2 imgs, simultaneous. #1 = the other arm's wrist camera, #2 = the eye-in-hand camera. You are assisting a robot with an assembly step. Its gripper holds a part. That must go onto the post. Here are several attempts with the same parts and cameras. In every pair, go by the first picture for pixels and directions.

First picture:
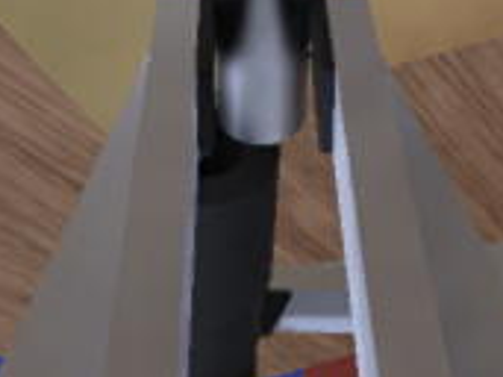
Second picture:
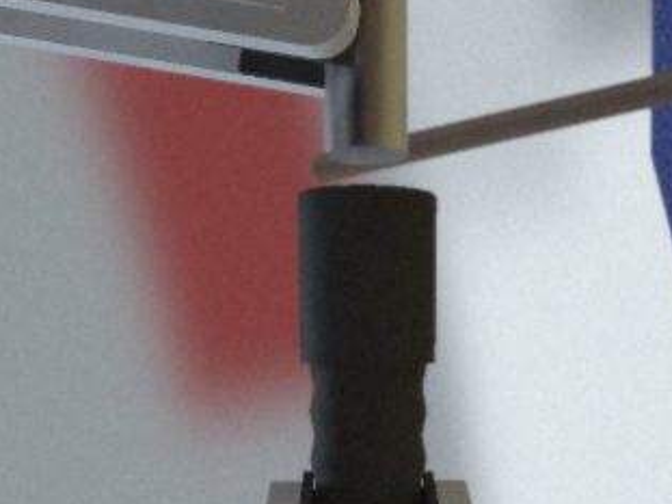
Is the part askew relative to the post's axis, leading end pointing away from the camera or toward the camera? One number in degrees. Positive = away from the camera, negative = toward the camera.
+1
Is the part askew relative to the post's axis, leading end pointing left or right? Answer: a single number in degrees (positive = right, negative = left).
+2
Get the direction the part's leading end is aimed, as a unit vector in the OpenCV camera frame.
[0.06, -0.77, -0.64]
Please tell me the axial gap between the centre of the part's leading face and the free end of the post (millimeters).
4 mm

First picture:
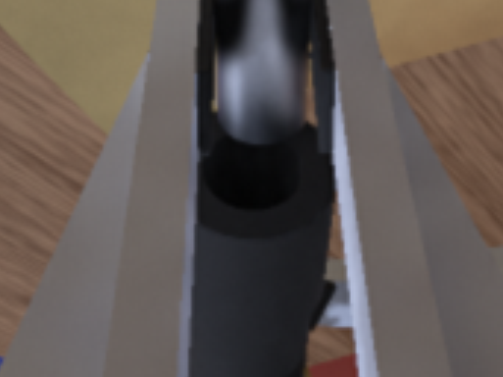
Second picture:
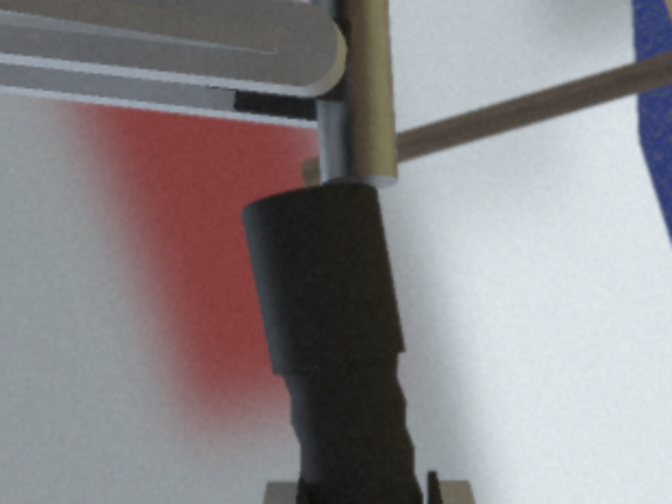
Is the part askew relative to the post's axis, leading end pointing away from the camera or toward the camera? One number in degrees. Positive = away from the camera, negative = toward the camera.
-7
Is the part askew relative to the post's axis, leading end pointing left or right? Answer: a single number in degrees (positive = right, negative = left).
+2
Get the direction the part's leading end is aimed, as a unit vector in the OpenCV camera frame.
[0.05, -0.68, -0.73]
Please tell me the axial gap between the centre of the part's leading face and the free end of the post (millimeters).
1 mm

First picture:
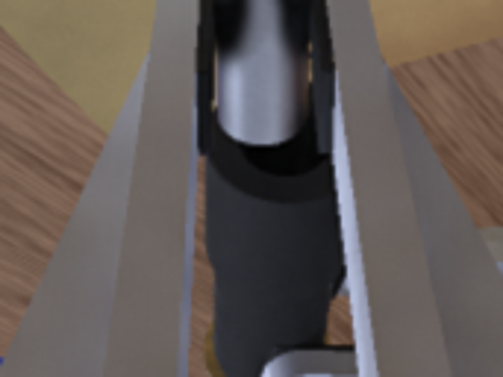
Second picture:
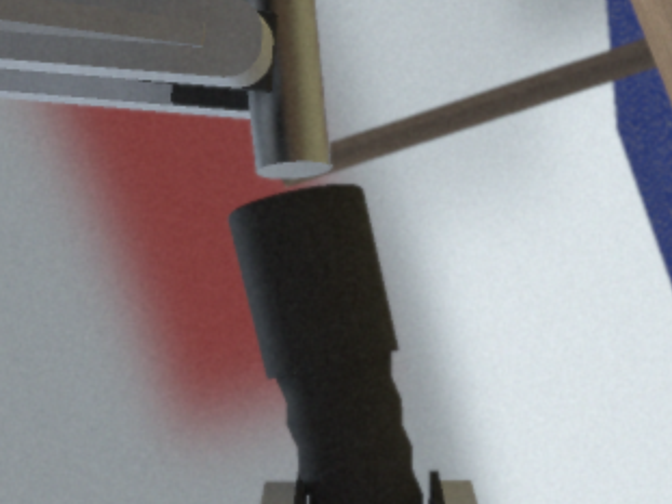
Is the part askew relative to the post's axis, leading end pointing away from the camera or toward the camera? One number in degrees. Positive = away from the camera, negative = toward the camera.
-7
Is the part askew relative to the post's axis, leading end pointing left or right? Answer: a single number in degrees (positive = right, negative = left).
+2
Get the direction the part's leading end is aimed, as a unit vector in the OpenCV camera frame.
[0.06, -0.67, -0.74]
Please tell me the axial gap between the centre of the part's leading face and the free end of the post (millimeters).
5 mm

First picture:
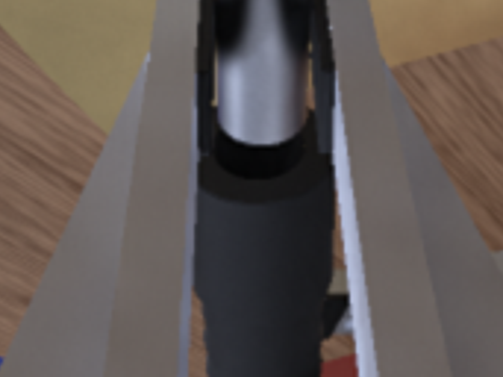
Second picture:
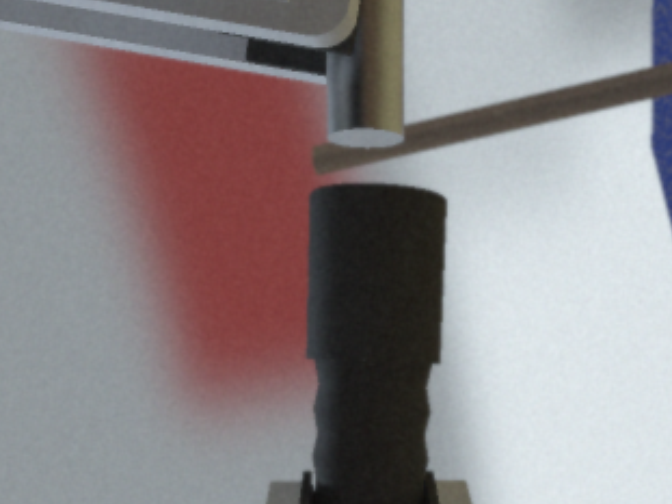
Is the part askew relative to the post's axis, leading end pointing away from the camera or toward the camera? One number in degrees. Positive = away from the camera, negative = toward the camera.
+2
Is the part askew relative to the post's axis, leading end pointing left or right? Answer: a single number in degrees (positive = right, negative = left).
-1
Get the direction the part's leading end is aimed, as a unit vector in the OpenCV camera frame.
[0.00, -0.78, -0.62]
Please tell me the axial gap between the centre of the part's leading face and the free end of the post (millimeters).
8 mm
